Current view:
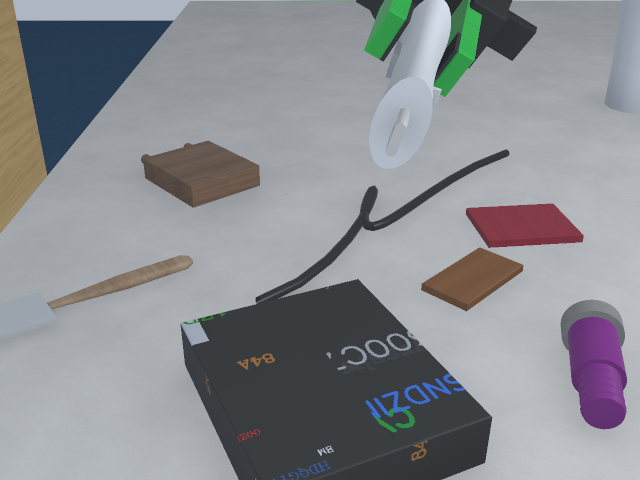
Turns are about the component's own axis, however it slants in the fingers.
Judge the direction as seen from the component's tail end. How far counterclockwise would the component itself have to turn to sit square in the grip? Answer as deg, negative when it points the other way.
12.8
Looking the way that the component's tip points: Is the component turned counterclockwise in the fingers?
No
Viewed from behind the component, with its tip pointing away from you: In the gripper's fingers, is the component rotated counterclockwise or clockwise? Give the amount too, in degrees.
Clockwise, 12.8°
